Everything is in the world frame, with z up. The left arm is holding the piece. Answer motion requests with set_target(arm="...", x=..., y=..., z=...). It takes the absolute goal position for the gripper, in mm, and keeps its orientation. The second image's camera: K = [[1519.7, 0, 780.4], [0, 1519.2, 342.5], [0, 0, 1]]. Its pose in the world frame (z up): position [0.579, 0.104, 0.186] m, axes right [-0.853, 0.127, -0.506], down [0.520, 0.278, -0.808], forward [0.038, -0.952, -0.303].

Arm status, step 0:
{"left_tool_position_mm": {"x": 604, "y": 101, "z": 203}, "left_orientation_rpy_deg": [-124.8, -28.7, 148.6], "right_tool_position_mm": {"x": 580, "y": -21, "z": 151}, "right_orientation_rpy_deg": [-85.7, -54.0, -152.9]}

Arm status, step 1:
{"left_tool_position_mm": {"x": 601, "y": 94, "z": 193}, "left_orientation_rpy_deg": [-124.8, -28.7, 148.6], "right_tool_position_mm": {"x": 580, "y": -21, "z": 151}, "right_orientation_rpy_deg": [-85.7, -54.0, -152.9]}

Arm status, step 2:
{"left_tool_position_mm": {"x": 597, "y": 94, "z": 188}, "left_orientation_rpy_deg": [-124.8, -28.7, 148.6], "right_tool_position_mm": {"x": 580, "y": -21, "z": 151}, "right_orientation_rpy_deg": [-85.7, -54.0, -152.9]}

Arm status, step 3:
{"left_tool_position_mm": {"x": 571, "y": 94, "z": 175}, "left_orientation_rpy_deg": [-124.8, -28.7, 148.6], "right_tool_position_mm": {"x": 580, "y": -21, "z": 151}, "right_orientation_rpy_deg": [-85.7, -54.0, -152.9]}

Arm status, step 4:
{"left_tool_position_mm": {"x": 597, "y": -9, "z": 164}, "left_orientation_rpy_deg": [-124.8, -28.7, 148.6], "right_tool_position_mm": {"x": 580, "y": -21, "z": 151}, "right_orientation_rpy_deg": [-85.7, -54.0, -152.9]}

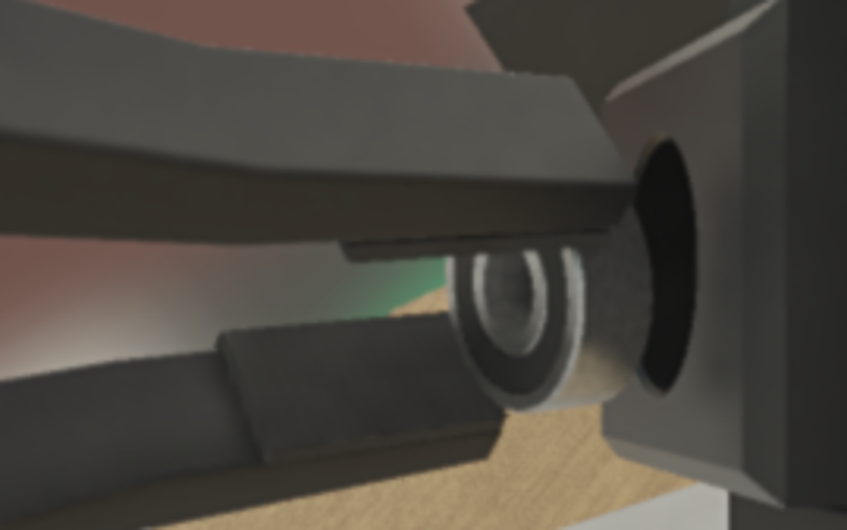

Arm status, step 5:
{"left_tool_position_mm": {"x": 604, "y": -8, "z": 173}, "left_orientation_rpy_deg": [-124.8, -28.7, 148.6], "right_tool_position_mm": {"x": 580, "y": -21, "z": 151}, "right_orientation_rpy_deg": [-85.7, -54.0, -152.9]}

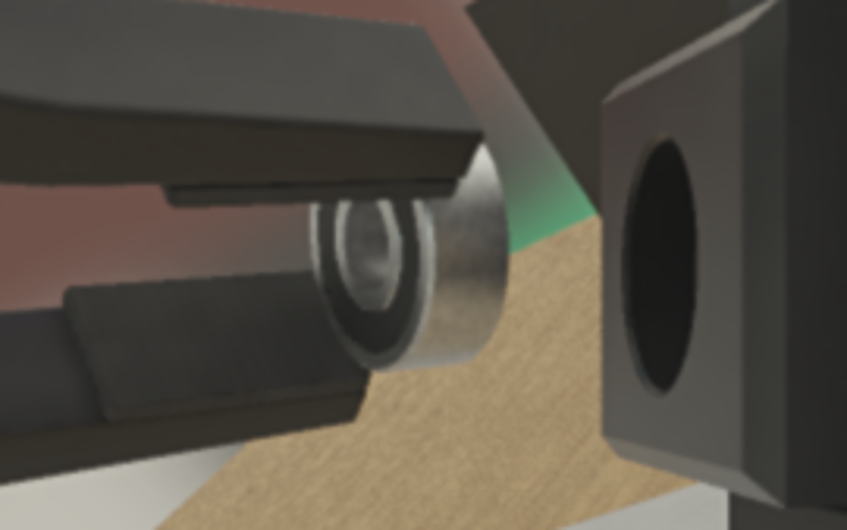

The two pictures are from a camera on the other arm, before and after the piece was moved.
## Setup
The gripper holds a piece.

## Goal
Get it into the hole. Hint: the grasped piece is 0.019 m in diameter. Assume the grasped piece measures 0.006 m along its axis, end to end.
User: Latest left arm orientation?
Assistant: [-124.8, -28.7, 148.6]
